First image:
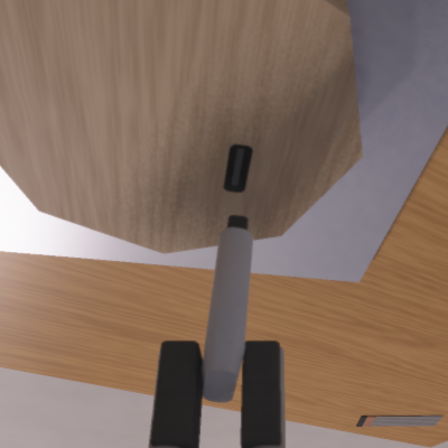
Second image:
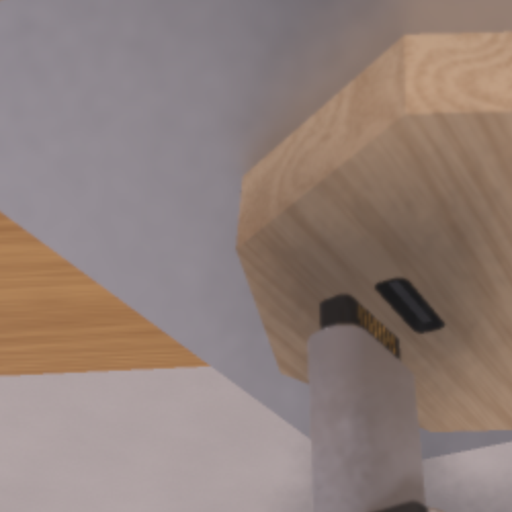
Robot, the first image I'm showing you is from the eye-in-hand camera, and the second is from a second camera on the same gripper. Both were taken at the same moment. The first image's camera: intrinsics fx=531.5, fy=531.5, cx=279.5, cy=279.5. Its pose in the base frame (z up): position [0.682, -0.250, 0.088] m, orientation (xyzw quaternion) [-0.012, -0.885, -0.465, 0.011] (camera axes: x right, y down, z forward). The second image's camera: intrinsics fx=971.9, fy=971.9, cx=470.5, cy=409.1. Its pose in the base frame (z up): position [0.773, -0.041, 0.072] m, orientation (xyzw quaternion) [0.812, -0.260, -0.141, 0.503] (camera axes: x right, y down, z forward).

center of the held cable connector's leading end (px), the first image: (235, 235)
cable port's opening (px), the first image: (237, 169)
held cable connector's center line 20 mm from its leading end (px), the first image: (229, 294)
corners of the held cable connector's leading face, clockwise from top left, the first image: (228, 213), (249, 216), (242, 255), (223, 253)
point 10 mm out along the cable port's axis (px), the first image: (237, 197)
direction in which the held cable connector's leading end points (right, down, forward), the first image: [0.03, -0.80, 0.60]
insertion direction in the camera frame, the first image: [-0.03, -0.82, 0.57]
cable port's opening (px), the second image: (411, 306)
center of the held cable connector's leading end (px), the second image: (360, 322)
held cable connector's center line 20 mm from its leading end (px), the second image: (368, 442)
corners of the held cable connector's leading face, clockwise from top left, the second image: (315, 301), (347, 290), (402, 341), (372, 351)
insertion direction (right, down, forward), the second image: [-0.03, -0.89, 0.45]
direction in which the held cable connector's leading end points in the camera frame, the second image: [-0.11, -0.88, 0.45]
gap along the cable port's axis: 10.7 mm
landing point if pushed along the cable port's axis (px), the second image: (361, 263)
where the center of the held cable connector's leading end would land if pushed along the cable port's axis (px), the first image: (236, 206)
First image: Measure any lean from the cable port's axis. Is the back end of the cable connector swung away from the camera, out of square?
No
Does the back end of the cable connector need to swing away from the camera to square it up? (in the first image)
Yes
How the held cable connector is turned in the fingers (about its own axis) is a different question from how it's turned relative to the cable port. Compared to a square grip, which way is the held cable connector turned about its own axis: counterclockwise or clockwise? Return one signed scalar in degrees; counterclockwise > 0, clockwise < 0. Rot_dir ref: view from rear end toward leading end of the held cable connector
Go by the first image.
-8
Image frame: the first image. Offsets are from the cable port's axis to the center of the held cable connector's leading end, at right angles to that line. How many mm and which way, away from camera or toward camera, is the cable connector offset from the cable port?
14.4 mm away from the camera.
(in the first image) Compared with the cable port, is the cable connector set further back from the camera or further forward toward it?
Further back
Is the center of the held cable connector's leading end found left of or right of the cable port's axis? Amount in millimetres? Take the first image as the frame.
0.1 mm left
